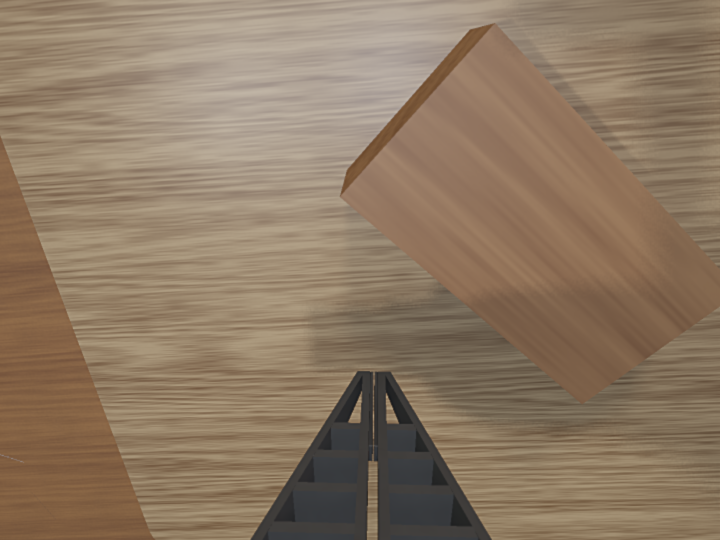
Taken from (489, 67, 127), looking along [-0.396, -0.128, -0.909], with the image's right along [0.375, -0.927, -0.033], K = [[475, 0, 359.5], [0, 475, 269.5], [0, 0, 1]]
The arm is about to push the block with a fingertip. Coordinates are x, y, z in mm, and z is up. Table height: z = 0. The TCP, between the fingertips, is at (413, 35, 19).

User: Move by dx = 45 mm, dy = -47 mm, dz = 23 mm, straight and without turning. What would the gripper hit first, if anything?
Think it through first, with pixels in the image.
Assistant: Path of the gripper's tip: (373, 378) to (660, 356)
Height above the table: 19 mm to 42 mm
Nothing is in the way.
Answer: Nothing

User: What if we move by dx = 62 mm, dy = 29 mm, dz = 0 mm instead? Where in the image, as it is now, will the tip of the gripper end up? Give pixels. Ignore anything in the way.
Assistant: (358, 125)

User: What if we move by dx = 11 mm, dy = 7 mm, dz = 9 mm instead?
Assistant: (366, 358)

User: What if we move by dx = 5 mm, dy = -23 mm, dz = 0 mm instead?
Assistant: (454, 391)

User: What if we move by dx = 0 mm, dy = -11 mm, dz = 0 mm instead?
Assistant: (408, 390)

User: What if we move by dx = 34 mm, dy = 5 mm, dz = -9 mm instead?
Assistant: (406, 255)
